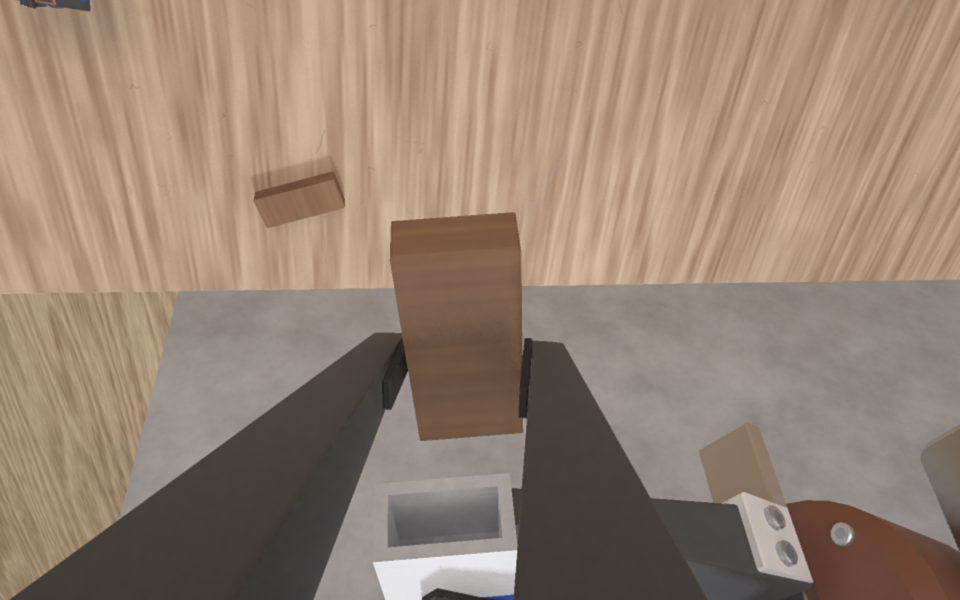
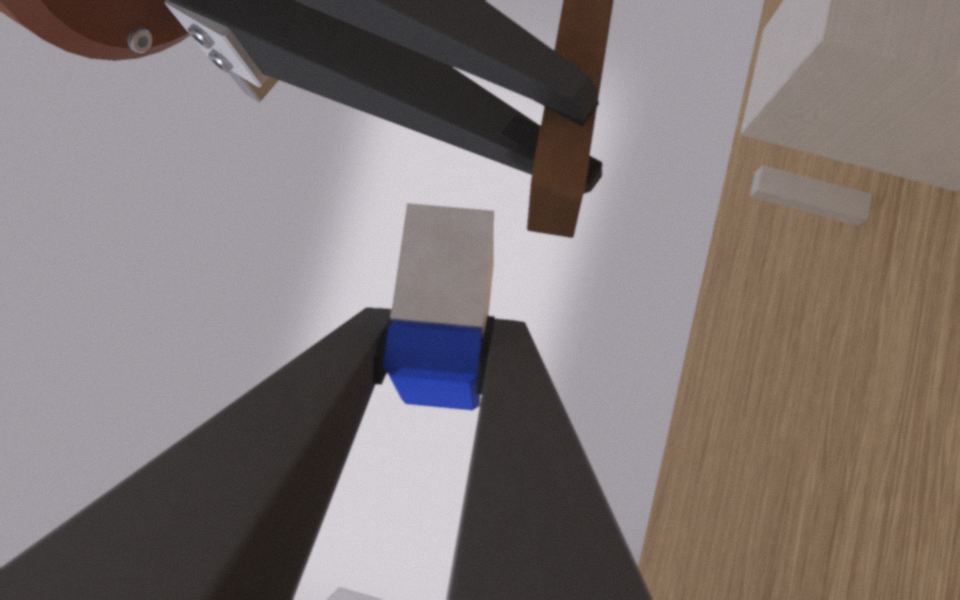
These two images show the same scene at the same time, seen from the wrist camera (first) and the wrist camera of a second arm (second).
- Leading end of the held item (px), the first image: [470, 418]
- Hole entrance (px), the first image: [443, 516]
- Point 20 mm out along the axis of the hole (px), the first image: [433, 445]
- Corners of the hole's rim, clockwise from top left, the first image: [387, 495], [497, 486], [502, 537], [387, 547]
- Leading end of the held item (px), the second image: [553, 213]
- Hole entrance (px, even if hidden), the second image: [453, 236]
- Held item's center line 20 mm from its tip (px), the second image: [572, 96]
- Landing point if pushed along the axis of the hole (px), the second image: [551, 231]
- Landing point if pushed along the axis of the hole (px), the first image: [471, 428]
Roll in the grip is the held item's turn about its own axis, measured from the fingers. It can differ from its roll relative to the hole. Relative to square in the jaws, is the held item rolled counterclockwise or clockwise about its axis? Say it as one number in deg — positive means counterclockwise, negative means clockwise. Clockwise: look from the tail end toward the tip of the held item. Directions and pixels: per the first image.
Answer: 8.8
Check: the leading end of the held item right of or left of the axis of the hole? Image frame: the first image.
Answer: Right
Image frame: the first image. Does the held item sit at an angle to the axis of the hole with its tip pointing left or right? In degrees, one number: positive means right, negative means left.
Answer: 0.3
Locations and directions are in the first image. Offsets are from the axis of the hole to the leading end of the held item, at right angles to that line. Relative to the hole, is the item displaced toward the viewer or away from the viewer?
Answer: Away from the viewer
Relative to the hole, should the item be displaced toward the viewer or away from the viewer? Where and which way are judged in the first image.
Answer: Toward the viewer
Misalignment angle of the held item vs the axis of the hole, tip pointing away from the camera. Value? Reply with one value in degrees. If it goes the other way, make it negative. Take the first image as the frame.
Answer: -4.6
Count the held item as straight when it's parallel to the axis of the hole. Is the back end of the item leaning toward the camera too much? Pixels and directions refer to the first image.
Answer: No
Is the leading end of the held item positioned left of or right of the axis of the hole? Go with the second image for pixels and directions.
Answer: Right
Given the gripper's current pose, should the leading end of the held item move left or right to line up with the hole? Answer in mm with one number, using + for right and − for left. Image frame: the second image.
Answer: -14.1
